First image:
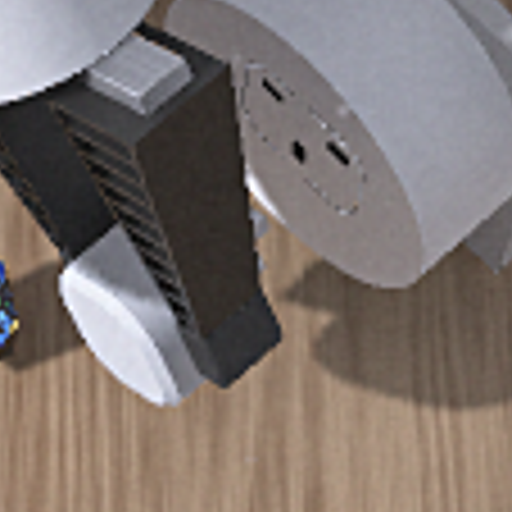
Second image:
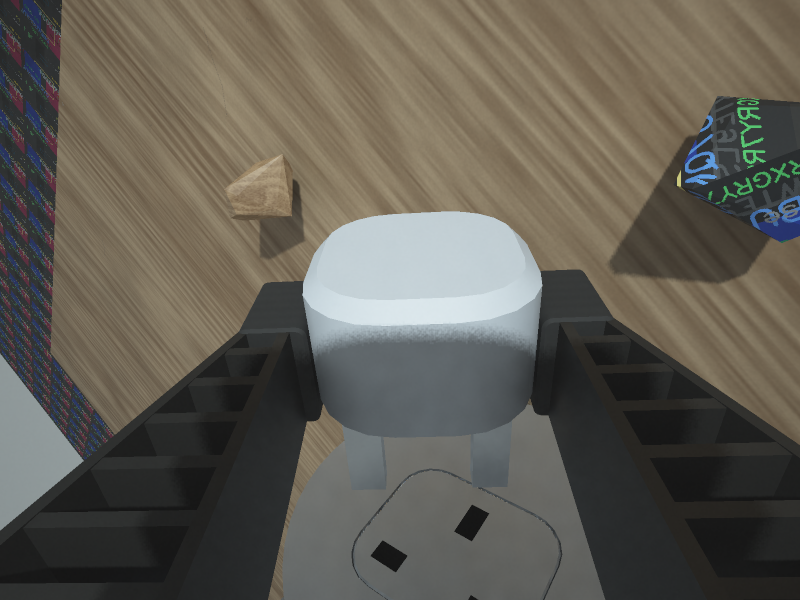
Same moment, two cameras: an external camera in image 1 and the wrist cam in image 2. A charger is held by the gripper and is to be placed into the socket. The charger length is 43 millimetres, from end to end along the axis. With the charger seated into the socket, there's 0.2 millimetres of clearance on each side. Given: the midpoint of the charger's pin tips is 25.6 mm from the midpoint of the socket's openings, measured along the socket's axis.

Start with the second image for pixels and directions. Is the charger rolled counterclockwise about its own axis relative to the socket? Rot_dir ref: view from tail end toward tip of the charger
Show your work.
Across its tip, its midline runs from [357, 445] to [497, 441]
Matched to the socket, that would run from [372, 417] to [491, 473]
So it's rolled about 34° counterclockwise
Answer: yes
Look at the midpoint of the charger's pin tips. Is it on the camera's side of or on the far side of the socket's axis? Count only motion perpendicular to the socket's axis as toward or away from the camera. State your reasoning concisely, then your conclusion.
The second image: tip at [427, 443], socket at [455, 547]
The first image: tip at [245, 229], socket at [301, 139]
Let g be the gap along the axis, d the offset away from the second image's camera, and s the offset to the right in the second image
s ≈ -5.4 mm
In the second image it looks 18.7 mm out along the axis: 0.56 g + 0.83 d + 0.03 s = 18.7
In the first image it looks 23.8 mm out along the axis: 0.93 g + 0.24 d + 0.26 s = 23.8
Solving: g = 25.7 mm, d = 5.4 mm
Answer: far side
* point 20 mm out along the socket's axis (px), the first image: [241, 190]
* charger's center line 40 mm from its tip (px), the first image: [122, 336]
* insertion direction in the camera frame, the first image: [0.75, -0.61, 0.27]
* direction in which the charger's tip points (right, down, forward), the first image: [0.75, -0.61, 0.27]
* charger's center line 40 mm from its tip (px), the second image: [419, 265]
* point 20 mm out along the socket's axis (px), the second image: [455, 484]
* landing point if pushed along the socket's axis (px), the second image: [430, 525]
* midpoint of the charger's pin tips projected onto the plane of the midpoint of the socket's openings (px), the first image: [322, 163]
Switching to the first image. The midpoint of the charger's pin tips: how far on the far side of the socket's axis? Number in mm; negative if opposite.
-0.3
